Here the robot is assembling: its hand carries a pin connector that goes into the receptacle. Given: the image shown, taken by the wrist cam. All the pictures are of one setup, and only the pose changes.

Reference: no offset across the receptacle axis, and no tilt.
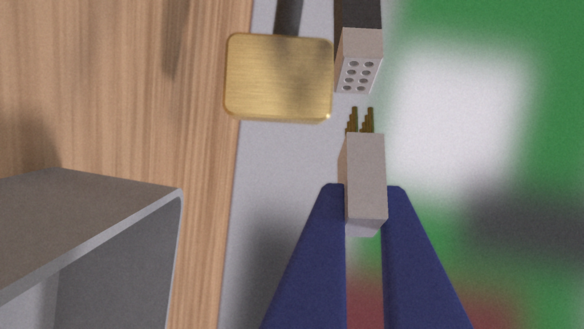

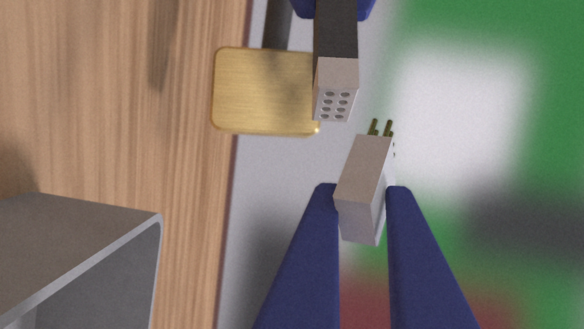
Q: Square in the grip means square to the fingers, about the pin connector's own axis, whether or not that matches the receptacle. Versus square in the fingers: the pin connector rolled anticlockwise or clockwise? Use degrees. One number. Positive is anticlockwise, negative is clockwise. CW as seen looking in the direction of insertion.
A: 15

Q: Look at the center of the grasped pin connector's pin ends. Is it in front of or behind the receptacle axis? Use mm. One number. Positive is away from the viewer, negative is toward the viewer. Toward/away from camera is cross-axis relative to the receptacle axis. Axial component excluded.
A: 6

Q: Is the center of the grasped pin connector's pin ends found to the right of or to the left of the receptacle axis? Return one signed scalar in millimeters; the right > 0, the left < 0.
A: 12

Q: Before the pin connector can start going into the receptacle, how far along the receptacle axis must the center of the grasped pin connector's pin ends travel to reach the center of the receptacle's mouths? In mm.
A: 6 mm

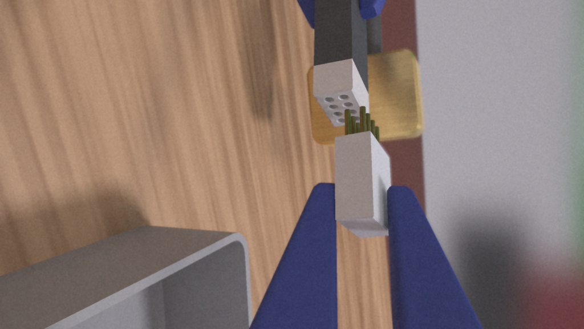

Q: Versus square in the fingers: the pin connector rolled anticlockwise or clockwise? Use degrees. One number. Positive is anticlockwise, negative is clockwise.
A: 28

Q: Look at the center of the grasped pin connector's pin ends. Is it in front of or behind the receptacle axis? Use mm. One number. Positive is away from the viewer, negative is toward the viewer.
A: -1

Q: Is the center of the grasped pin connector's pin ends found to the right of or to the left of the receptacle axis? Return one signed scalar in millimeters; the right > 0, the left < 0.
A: 5

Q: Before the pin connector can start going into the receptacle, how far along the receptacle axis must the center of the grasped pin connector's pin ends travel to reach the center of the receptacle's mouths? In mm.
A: 3 mm

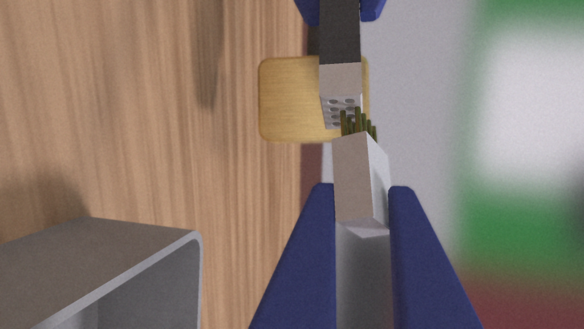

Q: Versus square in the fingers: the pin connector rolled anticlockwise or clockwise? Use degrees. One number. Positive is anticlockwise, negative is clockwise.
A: 30

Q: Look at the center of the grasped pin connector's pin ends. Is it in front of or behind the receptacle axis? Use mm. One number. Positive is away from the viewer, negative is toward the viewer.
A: 3

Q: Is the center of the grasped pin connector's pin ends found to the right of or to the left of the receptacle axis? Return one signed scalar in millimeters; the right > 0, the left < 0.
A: 4

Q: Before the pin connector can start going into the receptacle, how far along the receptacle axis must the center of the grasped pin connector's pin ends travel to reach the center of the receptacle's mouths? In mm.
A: 0 mm

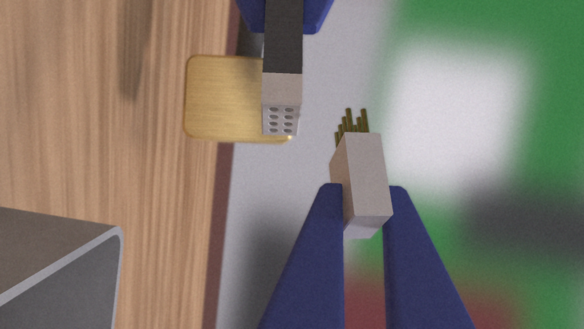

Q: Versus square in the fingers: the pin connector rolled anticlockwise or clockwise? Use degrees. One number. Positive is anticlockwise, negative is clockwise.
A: -6

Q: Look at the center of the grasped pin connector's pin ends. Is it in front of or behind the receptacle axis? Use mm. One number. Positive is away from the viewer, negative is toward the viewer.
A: -1

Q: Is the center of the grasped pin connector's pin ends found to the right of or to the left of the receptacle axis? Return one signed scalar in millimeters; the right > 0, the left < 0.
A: 16

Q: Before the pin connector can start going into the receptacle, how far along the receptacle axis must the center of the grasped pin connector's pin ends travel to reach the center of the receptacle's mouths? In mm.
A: 1 mm

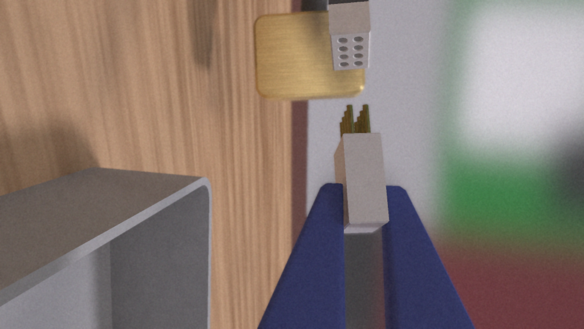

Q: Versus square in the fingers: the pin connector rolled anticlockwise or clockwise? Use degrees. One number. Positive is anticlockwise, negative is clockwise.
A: 0

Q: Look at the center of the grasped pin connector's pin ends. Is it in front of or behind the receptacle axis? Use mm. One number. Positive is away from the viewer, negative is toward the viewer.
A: 0

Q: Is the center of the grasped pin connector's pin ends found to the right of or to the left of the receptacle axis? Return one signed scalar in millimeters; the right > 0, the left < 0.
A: 0

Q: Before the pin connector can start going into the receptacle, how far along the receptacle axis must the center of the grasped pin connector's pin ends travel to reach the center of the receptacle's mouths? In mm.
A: 16 mm
